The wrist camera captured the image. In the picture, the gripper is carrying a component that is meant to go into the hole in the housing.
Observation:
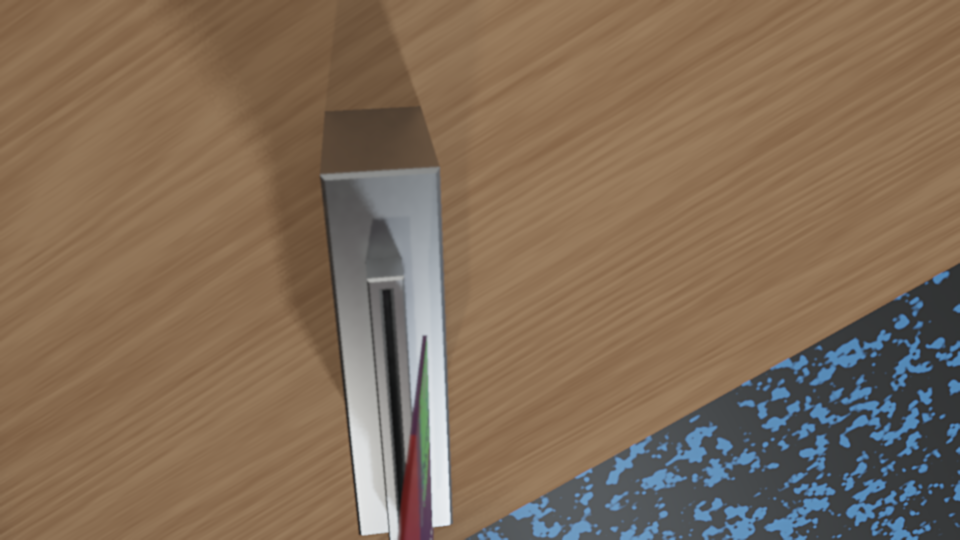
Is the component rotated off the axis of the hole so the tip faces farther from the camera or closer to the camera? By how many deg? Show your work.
If it were straight, the component would be seen about 41° from end-on
It's seen about 39° from end-on
Its back end leans 41 - 39 = 2° closer to the camera, so its tip points farther from the camera
Answer: 2° farther
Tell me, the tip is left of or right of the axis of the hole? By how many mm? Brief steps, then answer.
Tip at (428, 460), hole at (396, 421)
Gap along the axis ≈ 2.3 mm
Pushed straight in, it lands at (427, 452)
Its miss has a component of 27.9 px right
Scale that way ≈ 5.38 px/mm
Offset = 27.9 / 5.38 = 5.2 mm
Answer: 5.2 mm right
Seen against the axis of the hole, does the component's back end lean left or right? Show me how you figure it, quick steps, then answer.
Tip at (428, 460)
10 mm back along its center line: (425, 496)
If it were straight, that would be at (434, 497)
The difference has a component of 8.3 px left
At about 5.71 px/mm, that's 8.3 / 5.71 = 1.5 mm
Its back end leans asin(1.5 / 10) = 9° that way, so its tip points right
Answer: left
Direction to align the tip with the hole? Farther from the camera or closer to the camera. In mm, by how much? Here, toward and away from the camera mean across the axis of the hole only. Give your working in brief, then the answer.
Tip at (428, 460), hole at (396, 421)
Gap along the axis ≈ 2.3 mm
Pushed straight in, it lands at (427, 452)
Its miss has a component of 35.1 px farther from the camera
Scale that way ≈ 4.25 px/mm
Offset = 35.1 / 4.25 = 8.3 mm
Answer: 8.3 mm closer
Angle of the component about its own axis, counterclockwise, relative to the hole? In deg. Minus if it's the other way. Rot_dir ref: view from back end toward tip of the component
-1
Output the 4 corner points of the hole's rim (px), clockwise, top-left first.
(382, 295), (391, 295), (407, 527), (400, 528)
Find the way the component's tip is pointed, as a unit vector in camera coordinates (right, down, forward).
[0.00, -0.42, 0.91]
